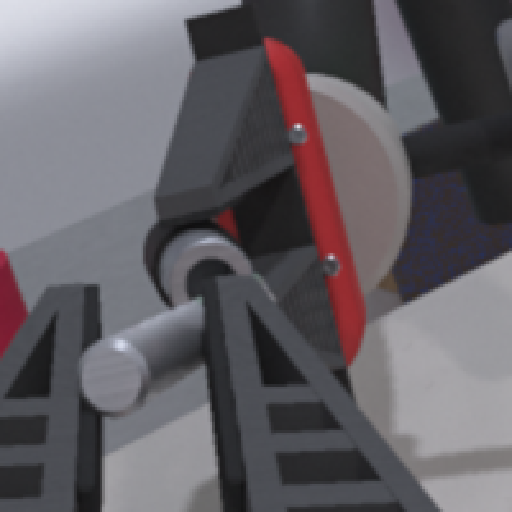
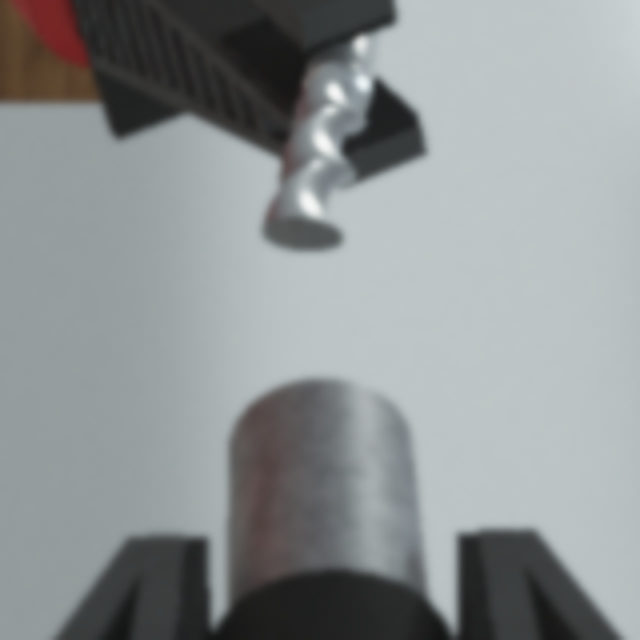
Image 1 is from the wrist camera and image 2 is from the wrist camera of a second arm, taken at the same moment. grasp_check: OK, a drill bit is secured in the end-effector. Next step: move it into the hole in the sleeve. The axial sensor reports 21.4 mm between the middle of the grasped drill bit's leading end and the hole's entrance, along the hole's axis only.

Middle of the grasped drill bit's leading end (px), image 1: (260, 297)
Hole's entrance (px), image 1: (211, 284)
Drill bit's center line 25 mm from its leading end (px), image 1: (228, 314)
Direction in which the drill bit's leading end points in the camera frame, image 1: [0.27, 0.13, 0.95]
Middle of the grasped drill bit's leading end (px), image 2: (302, 234)
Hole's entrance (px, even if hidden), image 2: (320, 446)
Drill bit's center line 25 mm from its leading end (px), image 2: (322, 151)
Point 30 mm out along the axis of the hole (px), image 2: (309, 225)
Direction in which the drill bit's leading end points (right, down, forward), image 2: [-0.09, 0.24, -0.97]
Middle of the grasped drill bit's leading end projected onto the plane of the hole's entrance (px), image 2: (310, 395)
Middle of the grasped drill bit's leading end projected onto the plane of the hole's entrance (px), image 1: (242, 280)
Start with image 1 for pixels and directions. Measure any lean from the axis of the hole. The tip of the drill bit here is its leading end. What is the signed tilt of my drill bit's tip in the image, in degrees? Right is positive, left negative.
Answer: 17.6°
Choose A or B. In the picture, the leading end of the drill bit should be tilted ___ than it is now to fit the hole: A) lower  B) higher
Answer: B
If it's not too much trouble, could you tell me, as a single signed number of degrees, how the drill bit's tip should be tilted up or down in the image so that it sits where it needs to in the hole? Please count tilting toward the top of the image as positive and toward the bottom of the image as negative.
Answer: +1.5°
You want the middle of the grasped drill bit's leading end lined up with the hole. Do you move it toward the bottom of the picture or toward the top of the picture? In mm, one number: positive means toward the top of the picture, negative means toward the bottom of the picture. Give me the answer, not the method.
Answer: -0.5
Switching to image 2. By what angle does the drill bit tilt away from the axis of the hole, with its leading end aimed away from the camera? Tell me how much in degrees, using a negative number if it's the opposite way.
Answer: -16.9
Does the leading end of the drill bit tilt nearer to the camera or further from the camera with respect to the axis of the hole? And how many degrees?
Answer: 16.9° nearer
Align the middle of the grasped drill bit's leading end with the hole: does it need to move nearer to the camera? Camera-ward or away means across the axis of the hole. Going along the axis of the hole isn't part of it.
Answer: No
